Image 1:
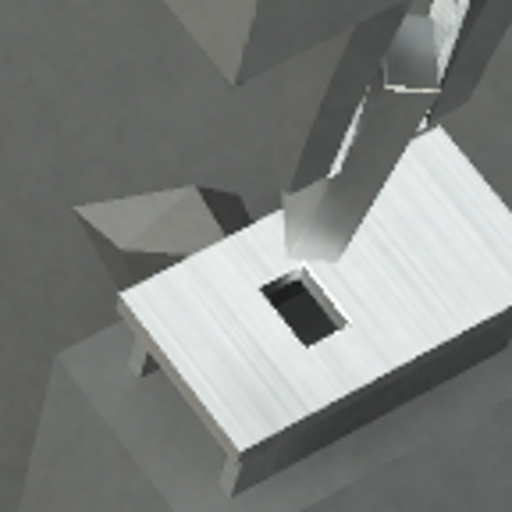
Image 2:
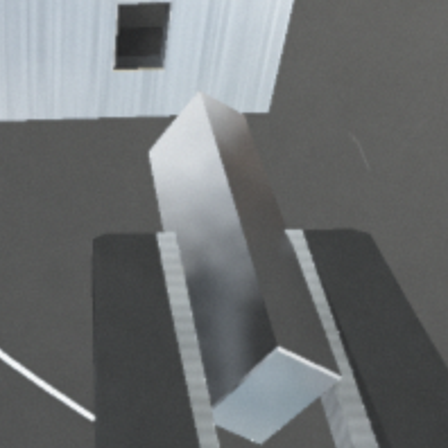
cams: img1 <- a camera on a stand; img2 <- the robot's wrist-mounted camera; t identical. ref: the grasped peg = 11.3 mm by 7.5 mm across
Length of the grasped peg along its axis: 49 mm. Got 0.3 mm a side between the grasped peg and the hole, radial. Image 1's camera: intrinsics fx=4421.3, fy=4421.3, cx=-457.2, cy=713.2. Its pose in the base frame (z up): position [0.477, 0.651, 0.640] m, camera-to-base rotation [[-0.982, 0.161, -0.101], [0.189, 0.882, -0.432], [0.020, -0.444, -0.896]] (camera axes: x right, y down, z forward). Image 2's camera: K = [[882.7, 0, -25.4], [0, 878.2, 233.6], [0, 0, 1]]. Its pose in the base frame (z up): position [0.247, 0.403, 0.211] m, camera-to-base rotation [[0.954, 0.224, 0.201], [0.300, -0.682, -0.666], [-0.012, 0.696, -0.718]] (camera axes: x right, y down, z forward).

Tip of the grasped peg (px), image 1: (309, 226)
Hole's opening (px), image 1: (304, 305)
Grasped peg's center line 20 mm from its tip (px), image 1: (349, 157)
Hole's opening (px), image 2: (141, 38)
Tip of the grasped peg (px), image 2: (195, 133)
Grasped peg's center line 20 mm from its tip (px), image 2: (219, 219)
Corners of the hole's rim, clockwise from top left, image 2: (118, 5), (171, 3), (163, 69), (113, 70)
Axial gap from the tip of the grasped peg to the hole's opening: 24.4 mm
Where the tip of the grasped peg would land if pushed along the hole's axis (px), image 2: (169, 37)
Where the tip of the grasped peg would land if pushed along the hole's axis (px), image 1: (280, 317)
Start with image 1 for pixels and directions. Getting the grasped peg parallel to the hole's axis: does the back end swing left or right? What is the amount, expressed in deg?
7° left
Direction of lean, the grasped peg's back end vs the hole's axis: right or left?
Right
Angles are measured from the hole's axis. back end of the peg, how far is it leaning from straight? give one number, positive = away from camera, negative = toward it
-3°
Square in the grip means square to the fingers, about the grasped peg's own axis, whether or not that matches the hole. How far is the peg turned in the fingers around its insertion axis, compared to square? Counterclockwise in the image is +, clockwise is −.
-31°
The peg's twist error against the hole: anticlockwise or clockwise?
The twist error is clockwise.
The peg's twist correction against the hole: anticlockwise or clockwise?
The twist correction is anticlockwise.
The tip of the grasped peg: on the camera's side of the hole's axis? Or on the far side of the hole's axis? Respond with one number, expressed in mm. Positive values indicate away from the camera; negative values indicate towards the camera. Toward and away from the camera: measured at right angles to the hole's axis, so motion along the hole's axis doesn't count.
-3.3
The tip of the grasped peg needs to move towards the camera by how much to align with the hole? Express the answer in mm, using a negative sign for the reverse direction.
-3.3
